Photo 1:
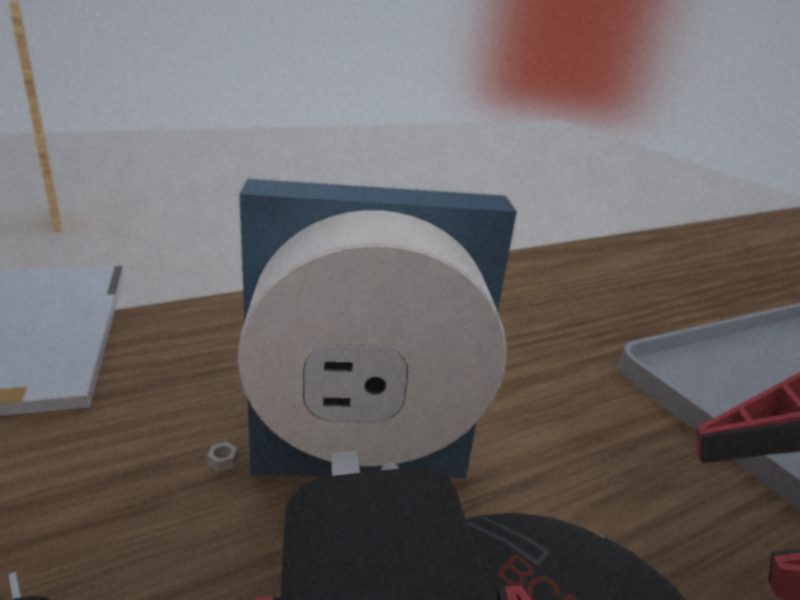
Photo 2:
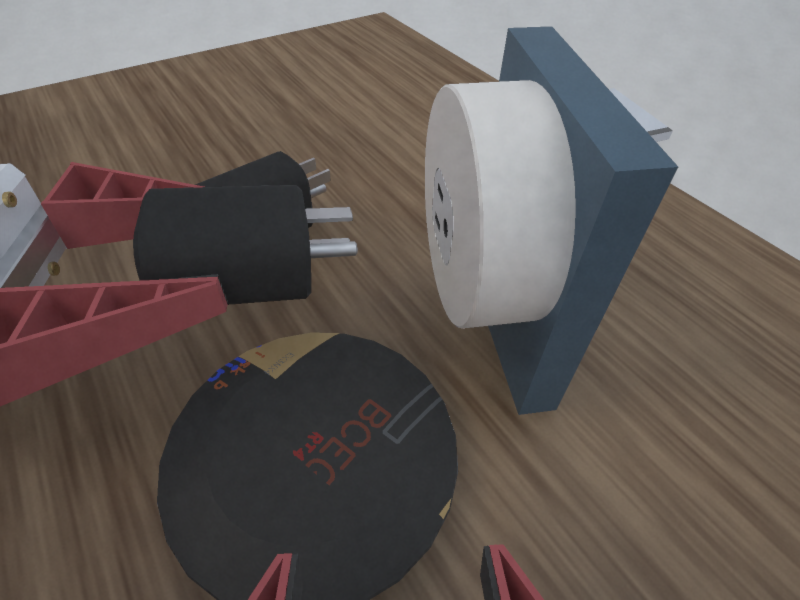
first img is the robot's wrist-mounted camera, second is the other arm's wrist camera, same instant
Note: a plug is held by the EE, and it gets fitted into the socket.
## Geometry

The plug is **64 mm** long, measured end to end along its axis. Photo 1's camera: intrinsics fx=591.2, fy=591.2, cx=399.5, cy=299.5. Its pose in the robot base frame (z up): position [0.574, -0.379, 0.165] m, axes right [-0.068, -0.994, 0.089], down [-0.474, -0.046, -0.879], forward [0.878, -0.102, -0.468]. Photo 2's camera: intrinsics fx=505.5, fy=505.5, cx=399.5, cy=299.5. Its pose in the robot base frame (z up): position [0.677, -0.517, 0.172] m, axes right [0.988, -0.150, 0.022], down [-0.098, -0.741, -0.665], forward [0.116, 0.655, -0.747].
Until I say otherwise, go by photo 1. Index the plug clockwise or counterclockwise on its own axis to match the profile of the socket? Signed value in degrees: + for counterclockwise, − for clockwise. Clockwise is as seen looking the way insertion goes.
-5.7

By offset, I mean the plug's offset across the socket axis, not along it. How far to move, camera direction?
4 mm toward the camera.

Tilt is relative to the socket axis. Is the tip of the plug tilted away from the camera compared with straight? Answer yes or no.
yes

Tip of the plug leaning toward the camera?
No

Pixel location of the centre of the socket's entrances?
[355, 385]

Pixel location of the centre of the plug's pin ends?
[366, 472]

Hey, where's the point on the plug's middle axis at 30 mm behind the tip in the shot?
[379, 568]

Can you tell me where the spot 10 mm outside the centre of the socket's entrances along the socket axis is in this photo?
[355, 406]

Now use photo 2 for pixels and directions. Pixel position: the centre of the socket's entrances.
[441, 217]

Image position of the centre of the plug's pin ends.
[353, 238]

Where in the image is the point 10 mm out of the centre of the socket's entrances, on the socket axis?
[413, 219]

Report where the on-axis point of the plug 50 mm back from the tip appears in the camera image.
[196, 246]

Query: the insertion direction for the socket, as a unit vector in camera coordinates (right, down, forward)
[0.99, -0.10, 0.12]

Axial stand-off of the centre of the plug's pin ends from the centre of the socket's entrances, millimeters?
31 mm

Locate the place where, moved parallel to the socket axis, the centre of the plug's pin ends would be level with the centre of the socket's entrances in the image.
[442, 230]

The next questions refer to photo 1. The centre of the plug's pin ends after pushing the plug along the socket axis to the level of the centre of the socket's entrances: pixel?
[364, 395]
